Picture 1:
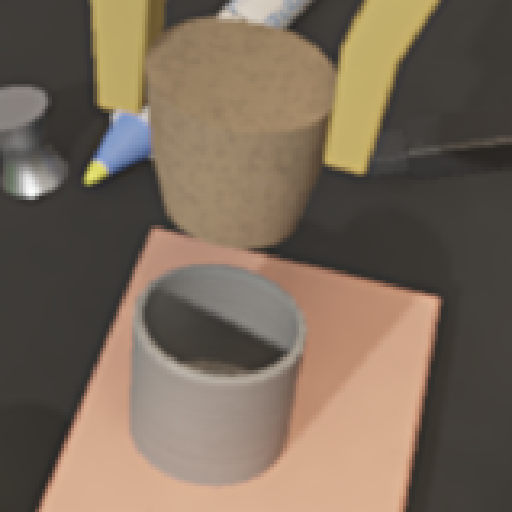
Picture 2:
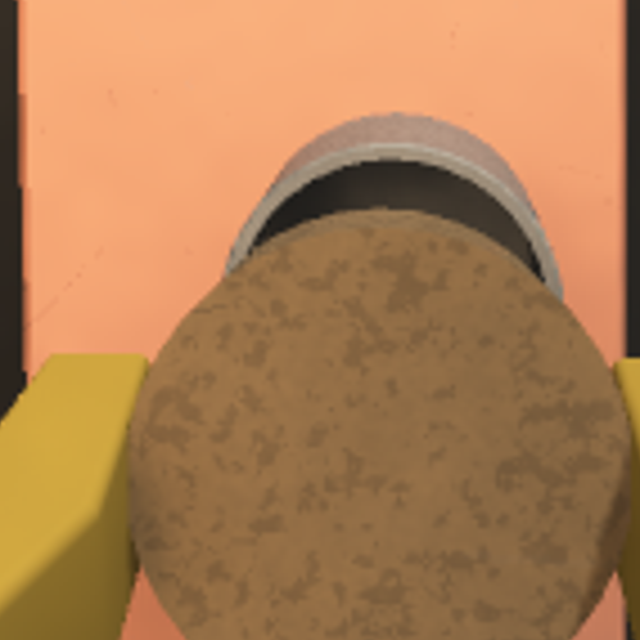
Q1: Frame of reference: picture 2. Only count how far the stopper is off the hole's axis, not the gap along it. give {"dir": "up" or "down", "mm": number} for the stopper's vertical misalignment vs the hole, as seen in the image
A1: {"dir": "up", "mm": 2.3}
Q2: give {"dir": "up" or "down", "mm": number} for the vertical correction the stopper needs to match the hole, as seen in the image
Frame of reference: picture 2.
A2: {"dir": "down", "mm": 2.3}
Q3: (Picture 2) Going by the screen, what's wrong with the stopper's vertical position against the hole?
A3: It's high
